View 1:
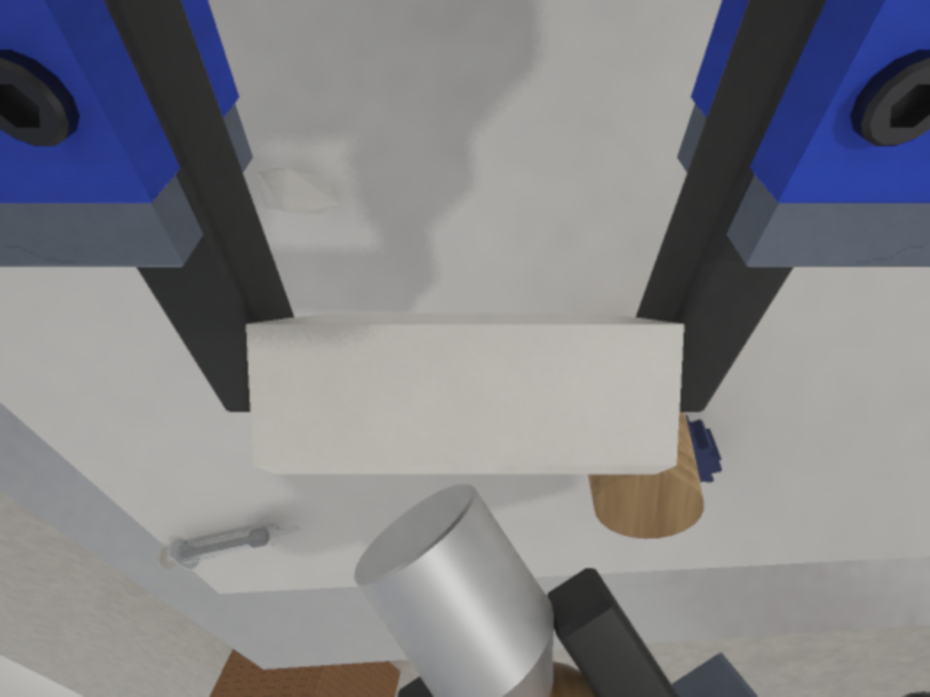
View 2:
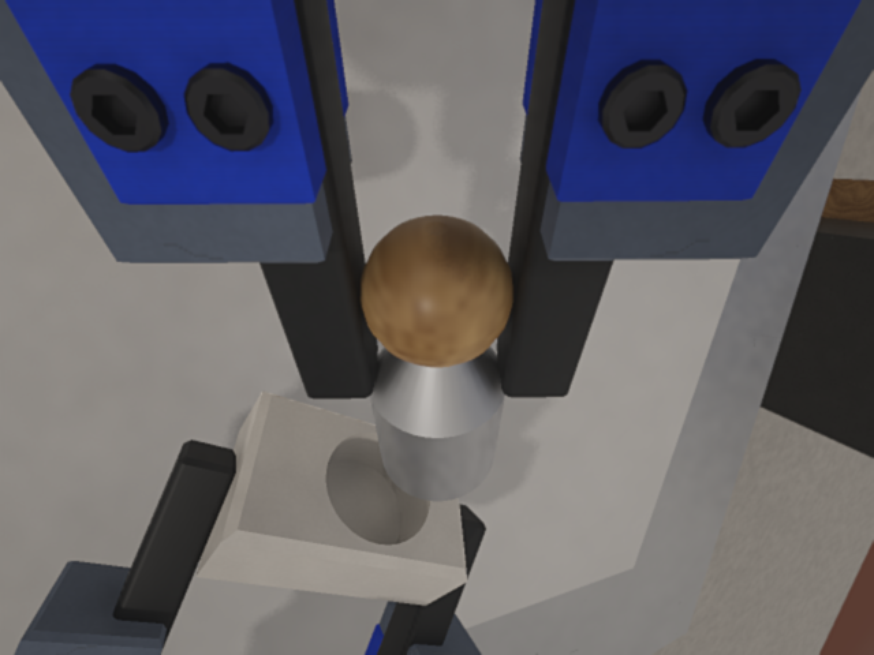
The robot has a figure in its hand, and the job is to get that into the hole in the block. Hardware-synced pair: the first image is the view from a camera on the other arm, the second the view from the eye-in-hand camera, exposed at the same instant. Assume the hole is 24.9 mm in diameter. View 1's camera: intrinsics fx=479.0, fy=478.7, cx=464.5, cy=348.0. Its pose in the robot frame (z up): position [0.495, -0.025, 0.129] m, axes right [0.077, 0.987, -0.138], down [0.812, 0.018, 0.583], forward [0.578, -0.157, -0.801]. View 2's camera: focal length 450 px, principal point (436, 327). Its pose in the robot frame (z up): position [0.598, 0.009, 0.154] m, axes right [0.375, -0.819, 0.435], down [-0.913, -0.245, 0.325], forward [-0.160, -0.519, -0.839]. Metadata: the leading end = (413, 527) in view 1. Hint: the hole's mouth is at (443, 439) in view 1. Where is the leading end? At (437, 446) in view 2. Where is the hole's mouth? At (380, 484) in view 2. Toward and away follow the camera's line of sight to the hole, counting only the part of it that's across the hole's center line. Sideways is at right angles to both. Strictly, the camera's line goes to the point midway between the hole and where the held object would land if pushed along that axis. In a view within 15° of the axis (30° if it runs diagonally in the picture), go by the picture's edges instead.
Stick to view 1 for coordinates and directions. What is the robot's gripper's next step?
Swing the figure's back end 33° left and 6° to the far side, pivoting on its leading end. Move the figure 4.8 mm right and 2.4 mm to the near side. Then push it straight in.
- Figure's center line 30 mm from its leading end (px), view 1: (515, 678)
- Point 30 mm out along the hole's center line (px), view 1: (444, 622)
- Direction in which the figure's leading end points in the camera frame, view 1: [-0.55, -0.84, -0.05]
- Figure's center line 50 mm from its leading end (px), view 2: (436, 242)
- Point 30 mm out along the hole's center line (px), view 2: (460, 408)
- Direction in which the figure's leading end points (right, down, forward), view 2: [0.01, 0.70, 0.72]
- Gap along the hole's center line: 15.2 mm
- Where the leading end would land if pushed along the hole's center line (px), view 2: (400, 480)
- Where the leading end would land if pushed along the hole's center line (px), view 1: (412, 435)
